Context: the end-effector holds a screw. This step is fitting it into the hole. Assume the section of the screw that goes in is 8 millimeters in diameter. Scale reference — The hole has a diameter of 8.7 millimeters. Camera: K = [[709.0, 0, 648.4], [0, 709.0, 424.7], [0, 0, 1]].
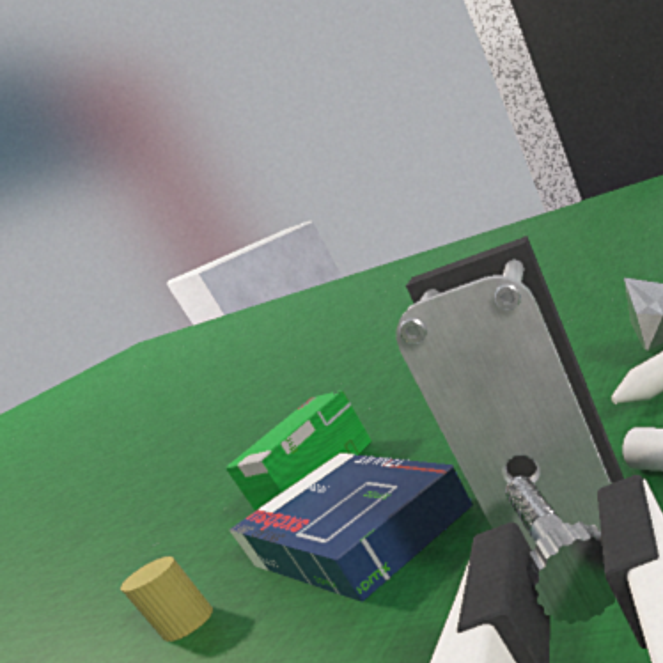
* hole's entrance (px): [521, 471]
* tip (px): [519, 489]
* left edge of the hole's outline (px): [505, 469]
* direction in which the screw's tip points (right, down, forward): [-0.40, -0.28, 0.87]
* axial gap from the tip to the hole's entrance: 8.6 mm
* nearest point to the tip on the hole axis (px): [519, 486]
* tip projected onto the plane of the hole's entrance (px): [521, 473]

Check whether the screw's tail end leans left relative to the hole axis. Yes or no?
no

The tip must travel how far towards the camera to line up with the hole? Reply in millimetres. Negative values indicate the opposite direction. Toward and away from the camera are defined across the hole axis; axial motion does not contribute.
0.8

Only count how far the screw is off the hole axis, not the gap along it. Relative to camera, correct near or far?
Near

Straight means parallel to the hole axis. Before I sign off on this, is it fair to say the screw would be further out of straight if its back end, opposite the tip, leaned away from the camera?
No

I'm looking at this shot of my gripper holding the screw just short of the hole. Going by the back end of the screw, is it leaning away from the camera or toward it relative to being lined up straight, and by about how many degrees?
Toward the camera, 9.3°
